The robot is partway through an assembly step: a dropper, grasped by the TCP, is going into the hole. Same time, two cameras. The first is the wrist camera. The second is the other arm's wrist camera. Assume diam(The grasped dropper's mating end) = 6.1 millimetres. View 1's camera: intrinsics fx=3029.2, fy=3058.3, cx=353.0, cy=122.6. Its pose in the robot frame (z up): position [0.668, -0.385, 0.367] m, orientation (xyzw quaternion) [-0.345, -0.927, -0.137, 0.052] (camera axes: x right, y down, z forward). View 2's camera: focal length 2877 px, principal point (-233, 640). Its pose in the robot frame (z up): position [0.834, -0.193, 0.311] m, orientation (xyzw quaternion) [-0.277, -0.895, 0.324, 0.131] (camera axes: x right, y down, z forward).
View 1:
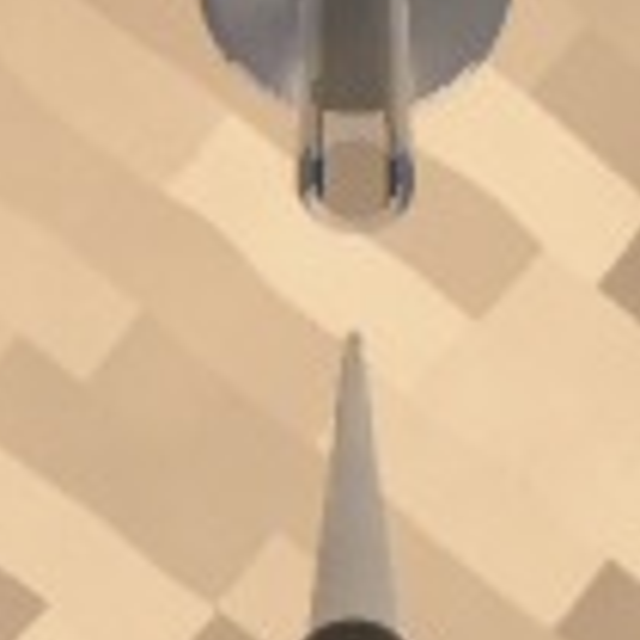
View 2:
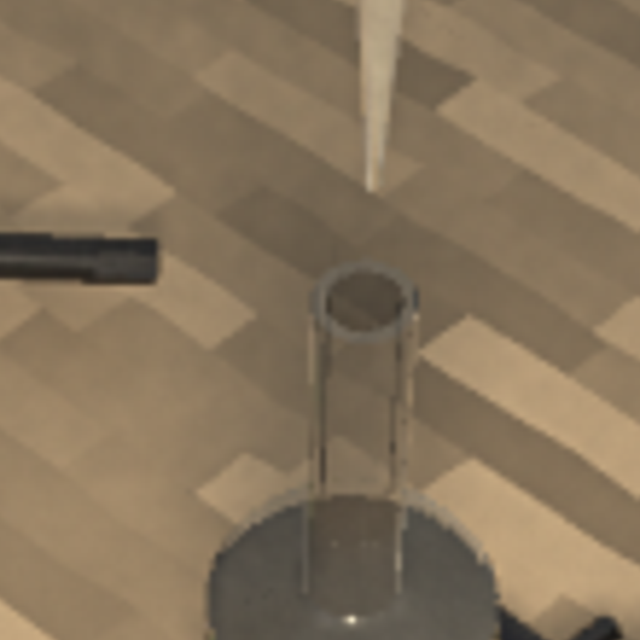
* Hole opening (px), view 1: (355, 179)
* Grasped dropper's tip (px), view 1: (353, 337)
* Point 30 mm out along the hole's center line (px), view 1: (355, 347)
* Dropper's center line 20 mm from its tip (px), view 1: (353, 468)
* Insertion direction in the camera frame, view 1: [0.00, -0.37, 0.93]
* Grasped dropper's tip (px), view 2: (372, 185)
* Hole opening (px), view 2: (364, 301)
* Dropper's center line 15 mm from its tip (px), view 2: (378, 59)
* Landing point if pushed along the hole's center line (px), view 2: (365, 336)
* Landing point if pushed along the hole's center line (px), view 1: (353, 225)
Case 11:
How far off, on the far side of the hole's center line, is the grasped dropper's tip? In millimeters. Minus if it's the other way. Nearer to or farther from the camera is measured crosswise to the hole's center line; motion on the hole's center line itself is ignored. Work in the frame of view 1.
4.0
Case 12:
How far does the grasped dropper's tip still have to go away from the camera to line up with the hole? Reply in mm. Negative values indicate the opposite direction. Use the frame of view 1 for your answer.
-4.0
